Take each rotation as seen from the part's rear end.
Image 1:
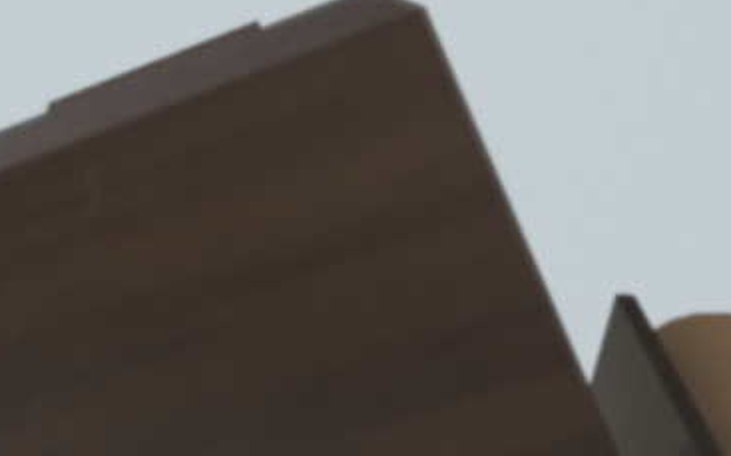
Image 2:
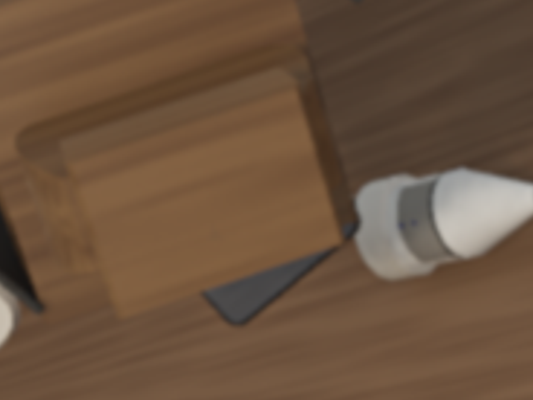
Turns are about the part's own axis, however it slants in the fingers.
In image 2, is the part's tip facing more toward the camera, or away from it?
toward

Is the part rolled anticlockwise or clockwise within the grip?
anticlockwise

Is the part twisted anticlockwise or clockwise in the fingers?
anticlockwise
